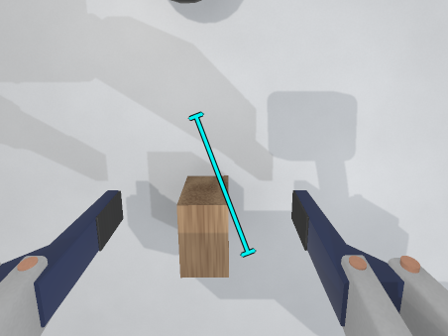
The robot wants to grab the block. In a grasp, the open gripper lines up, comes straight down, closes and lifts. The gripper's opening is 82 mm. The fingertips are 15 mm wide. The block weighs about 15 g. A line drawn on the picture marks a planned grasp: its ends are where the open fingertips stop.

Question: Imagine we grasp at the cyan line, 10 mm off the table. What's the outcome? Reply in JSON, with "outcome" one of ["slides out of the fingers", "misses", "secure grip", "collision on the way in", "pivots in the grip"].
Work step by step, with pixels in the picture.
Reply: Open fingertips: (195, 116) and (248, 252)
Way in: clear.
The fingers overlap it by 19 mm from their tips.
They meet a corner or a slope.
That's too steep for friction to hold.
Answer: {"outcome": "slides out of the fingers"}
